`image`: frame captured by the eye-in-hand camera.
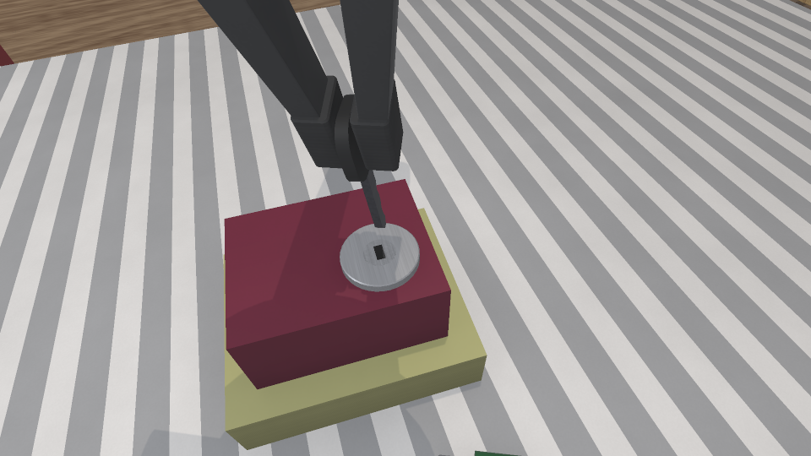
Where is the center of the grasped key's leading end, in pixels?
(381, 225)

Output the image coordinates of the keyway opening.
(379, 252)

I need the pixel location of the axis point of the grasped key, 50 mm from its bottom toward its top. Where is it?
(346, 107)

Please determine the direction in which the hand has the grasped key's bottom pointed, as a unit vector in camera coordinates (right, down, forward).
[0.15, 0.63, 0.76]

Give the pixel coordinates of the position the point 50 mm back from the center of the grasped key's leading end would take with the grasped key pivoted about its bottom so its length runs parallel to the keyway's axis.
(366, 102)

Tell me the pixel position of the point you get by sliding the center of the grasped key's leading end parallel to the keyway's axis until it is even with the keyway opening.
(384, 243)

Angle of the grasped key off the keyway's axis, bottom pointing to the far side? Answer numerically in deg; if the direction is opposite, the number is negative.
0

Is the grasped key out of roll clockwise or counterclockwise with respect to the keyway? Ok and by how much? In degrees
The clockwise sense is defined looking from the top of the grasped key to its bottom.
clockwise, 23°

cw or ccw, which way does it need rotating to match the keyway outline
ccw

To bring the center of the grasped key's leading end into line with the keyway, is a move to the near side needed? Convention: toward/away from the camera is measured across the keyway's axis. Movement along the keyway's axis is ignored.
yes

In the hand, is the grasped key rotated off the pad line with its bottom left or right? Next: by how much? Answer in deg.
right, 6°

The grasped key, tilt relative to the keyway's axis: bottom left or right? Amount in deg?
right, 6°

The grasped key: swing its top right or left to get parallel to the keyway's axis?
right

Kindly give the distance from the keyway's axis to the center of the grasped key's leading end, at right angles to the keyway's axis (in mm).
4.1 mm
